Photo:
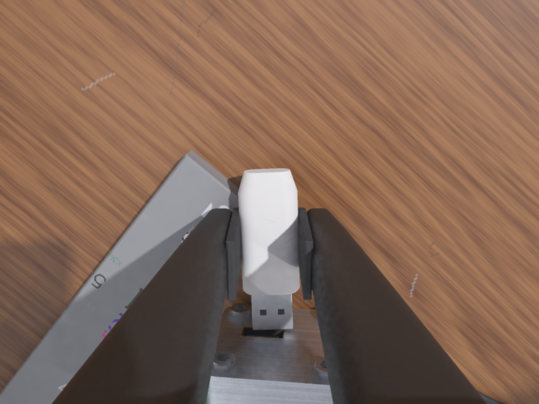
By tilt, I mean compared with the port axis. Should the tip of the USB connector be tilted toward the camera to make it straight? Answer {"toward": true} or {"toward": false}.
{"toward": false}

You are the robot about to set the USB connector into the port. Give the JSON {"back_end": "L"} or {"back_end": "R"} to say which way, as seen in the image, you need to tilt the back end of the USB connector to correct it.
{"back_end": "R"}

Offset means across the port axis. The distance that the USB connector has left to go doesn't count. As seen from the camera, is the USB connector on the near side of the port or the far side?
far

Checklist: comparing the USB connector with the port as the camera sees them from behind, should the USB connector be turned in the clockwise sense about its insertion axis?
Yes

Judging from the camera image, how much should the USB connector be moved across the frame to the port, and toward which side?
2.9 mm toward the left
